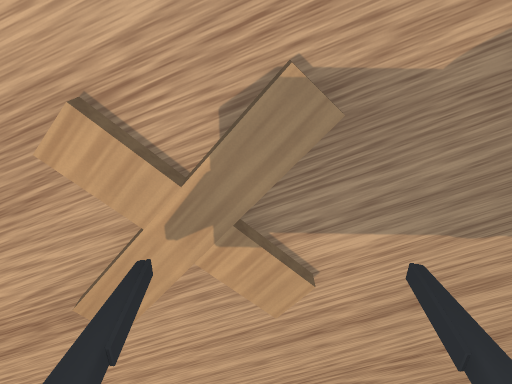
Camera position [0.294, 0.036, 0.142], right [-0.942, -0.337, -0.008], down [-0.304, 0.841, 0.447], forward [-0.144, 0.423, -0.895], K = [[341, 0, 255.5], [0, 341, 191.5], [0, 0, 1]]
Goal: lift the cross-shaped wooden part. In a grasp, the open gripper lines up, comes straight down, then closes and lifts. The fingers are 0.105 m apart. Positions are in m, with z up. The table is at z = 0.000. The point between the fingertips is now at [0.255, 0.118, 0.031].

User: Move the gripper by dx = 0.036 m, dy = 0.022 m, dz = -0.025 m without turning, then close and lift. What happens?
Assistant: It's held firmly, and lifts cleanly.

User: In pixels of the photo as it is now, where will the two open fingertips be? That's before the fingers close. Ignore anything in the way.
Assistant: [85, 248] and [299, 251]

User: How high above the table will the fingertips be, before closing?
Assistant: 0.006 m
